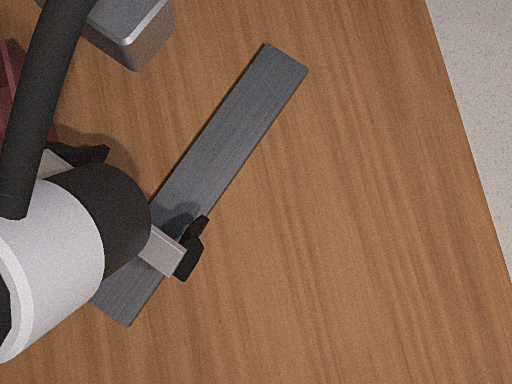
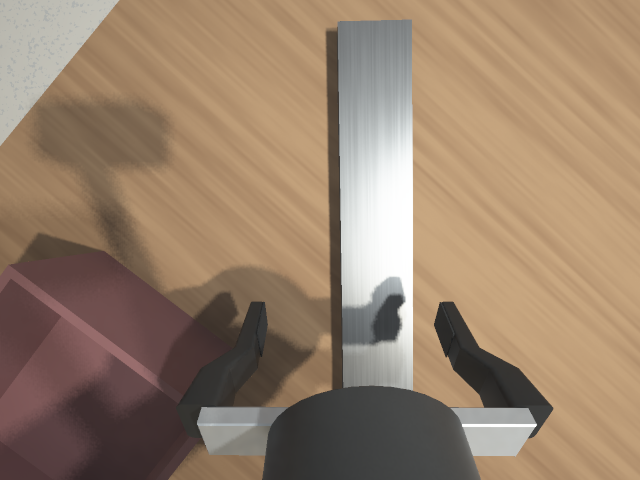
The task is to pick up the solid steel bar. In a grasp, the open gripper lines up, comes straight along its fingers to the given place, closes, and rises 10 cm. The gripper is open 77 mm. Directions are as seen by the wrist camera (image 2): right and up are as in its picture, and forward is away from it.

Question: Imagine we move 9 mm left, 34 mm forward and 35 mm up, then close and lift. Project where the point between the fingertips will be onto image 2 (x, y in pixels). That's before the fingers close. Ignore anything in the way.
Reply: (329, 236)

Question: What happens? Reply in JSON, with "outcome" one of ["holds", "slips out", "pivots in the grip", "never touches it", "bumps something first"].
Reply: {"outcome": "bumps something first"}
